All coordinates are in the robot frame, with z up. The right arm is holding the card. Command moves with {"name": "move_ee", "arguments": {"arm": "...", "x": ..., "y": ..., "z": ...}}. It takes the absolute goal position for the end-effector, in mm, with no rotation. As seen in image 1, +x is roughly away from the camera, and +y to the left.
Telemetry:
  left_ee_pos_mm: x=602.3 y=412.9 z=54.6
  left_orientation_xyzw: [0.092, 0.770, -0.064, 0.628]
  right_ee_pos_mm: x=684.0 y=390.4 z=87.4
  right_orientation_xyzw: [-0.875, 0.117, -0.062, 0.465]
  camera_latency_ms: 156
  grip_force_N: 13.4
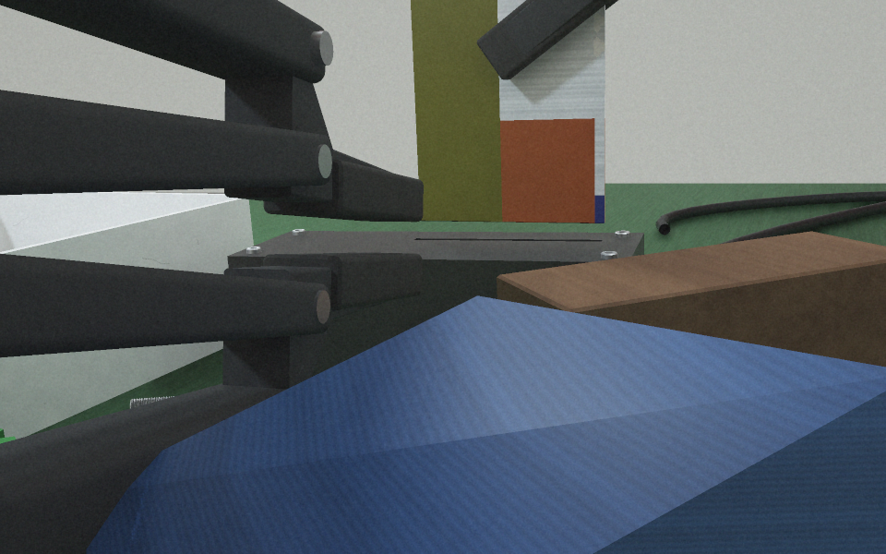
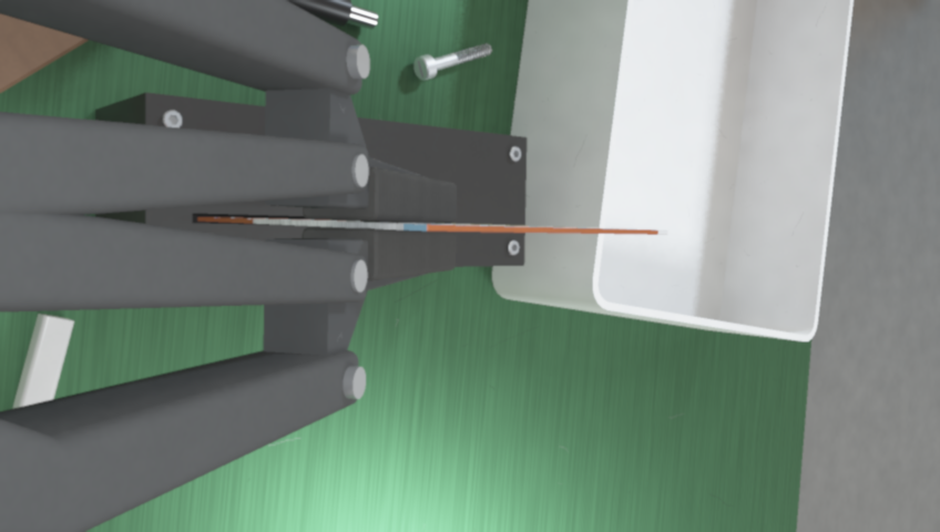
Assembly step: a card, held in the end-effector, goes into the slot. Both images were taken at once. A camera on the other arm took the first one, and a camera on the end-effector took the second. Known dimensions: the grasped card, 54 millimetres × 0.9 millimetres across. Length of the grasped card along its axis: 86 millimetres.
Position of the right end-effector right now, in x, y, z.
x=684.0 y=390.4 z=87.4
